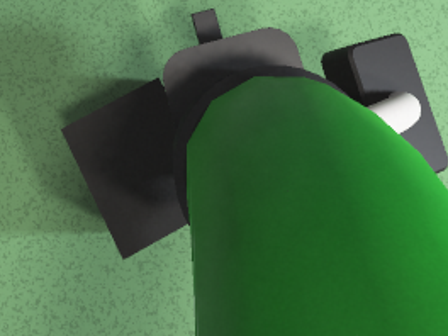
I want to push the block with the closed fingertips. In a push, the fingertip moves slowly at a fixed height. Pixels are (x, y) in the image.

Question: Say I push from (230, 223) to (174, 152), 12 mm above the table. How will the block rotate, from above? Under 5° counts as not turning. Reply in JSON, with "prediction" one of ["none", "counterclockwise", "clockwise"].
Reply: {"prediction": "counterclockwise"}
